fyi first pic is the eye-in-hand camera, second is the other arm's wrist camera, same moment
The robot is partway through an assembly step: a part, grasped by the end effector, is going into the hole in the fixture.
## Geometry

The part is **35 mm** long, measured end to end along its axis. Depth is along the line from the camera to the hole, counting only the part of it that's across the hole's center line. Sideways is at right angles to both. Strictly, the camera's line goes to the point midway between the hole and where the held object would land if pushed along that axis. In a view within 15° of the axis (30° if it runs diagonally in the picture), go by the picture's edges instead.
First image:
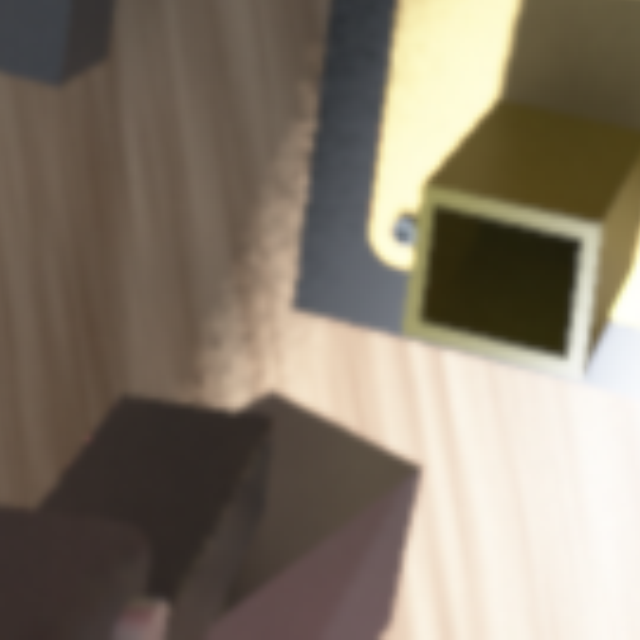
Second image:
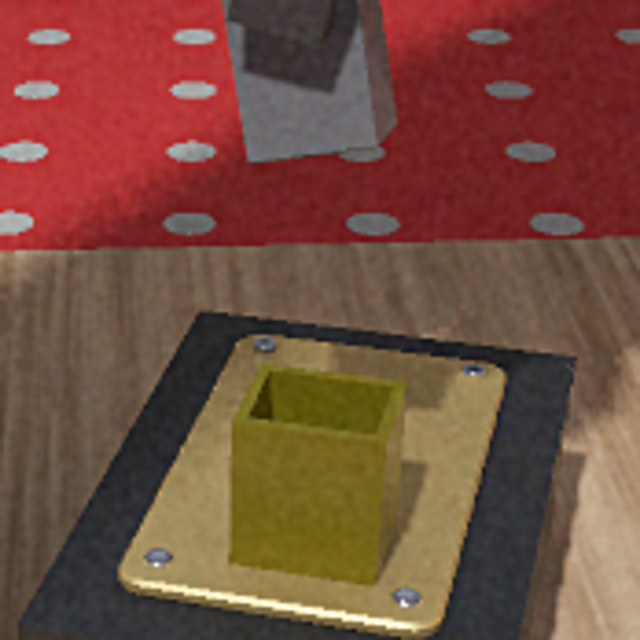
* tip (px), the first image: (331, 502)
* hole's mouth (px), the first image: (500, 281)
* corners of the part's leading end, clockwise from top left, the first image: (274, 388), (425, 465), (392, 626), (241, 538)
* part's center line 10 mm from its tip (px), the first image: (249, 561)
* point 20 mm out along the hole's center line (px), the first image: (428, 391)
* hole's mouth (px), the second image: (321, 401)
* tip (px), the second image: (323, 145)
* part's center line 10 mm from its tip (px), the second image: (312, 65)
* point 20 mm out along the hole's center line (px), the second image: (328, 271)
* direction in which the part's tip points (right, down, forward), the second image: [0.19, 0.89, 0.41]
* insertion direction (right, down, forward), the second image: [0.01, 0.79, 0.61]
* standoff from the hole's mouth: 37.1 mm
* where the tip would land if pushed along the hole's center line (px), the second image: (311, 397)
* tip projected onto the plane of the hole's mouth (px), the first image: (487, 271)
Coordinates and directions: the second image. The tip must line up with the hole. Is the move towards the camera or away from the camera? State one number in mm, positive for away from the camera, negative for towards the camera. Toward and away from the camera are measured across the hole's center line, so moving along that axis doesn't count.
-1.0
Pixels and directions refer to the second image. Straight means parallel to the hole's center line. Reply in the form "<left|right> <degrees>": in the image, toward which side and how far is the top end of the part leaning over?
left 12
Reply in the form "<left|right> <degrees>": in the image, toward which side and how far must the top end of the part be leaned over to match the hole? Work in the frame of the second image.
right 12
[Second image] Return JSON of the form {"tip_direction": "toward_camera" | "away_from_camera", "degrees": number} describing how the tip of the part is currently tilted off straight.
{"tip_direction": "toward_camera", "degrees": 11}
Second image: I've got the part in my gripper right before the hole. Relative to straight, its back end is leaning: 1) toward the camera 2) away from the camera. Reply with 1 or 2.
2
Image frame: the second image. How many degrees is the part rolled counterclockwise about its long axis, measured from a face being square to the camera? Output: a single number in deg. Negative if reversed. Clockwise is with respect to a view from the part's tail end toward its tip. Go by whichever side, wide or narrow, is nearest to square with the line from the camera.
-15
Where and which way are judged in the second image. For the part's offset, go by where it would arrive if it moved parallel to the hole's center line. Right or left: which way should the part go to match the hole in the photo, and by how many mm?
Right, 1.4 mm
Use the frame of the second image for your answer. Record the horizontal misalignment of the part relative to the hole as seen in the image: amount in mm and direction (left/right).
1.4 mm left
